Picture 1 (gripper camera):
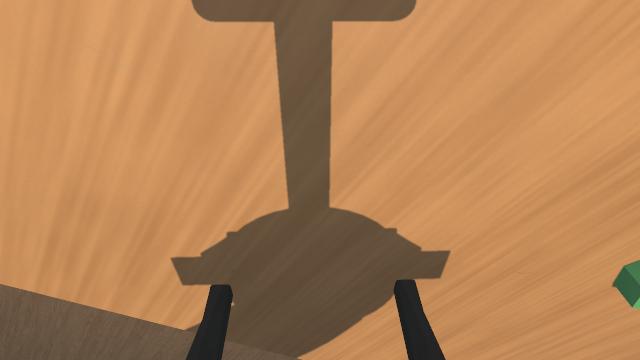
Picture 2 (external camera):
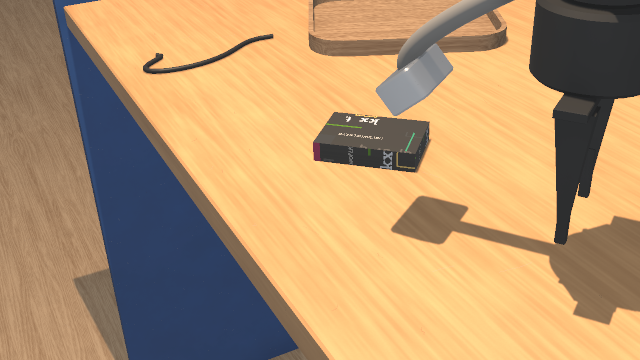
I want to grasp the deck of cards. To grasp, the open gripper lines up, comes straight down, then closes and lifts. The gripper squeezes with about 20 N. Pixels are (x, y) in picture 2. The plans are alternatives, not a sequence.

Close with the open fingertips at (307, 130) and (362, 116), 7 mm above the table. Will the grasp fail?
Yes

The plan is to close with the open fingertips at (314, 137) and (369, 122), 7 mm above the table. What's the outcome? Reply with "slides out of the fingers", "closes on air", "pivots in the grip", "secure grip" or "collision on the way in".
slides out of the fingers
